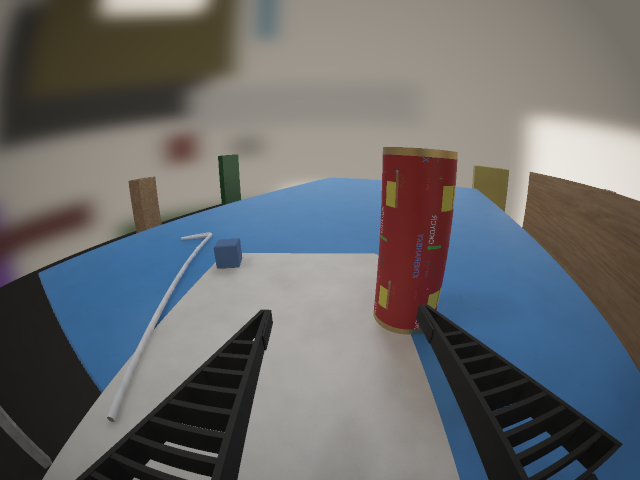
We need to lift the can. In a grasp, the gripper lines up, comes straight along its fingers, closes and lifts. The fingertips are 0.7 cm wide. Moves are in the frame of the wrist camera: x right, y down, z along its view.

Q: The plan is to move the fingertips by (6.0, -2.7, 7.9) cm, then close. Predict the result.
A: It's held firmly, and lifts cleanly.
